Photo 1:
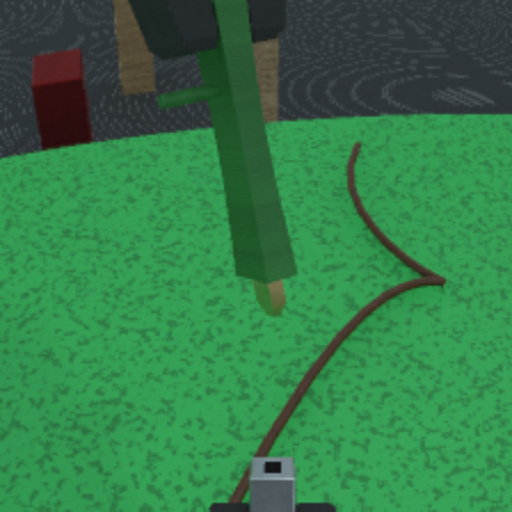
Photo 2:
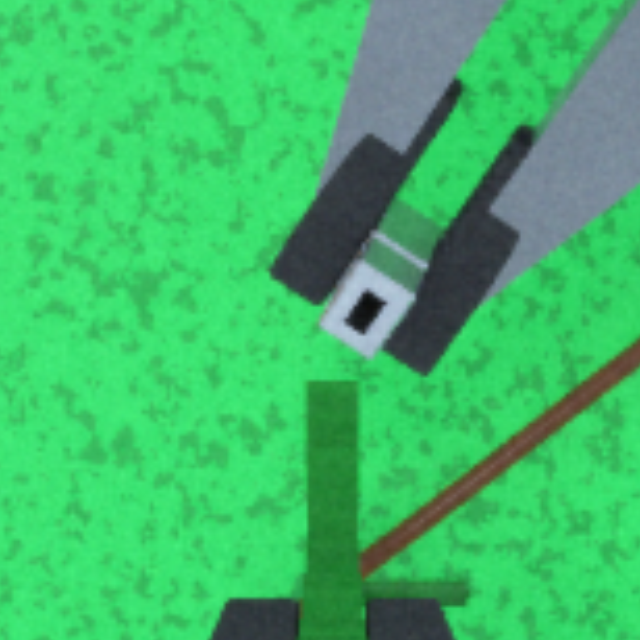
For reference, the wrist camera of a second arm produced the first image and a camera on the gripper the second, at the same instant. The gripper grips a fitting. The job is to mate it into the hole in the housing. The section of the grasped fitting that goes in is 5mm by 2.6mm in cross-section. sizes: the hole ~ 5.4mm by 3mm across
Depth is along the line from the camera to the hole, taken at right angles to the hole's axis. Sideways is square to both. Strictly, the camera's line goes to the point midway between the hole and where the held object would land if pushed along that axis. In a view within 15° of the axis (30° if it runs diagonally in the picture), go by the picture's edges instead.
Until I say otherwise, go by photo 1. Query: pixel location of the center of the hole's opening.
(272, 466)

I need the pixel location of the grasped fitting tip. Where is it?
(273, 314)

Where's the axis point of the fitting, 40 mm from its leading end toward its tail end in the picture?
(227, 71)

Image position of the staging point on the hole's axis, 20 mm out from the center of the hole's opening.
(273, 357)

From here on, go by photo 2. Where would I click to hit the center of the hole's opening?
(365, 312)

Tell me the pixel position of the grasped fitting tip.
(332, 396)

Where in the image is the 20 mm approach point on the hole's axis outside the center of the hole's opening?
(330, 387)

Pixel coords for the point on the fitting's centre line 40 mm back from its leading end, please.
(332, 609)

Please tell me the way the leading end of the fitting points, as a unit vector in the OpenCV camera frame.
[0.00, -0.46, 0.89]

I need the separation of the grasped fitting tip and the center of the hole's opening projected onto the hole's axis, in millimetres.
28.1 mm

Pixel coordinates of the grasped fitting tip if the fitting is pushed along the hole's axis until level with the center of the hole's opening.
(381, 289)

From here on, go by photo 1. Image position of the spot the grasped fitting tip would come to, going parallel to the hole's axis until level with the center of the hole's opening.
(272, 474)

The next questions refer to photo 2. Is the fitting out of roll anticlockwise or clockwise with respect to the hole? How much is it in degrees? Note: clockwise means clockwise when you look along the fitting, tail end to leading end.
Anticlockwise, 31°

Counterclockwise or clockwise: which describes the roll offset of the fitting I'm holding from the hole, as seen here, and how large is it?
Counterclockwise, 31°.

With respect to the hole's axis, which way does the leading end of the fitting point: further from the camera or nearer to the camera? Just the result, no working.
Further

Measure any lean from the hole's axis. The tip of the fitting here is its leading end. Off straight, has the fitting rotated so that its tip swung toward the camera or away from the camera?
Away from the camera

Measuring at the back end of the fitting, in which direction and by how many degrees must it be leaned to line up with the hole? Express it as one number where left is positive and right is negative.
+11°

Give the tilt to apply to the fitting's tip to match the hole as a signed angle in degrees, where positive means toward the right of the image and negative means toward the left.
+11°

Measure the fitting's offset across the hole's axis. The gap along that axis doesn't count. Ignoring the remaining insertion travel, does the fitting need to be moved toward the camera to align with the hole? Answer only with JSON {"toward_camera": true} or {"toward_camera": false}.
{"toward_camera": false}

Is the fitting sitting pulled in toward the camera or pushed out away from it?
Pulled in toward the camera, 3.6 mm.
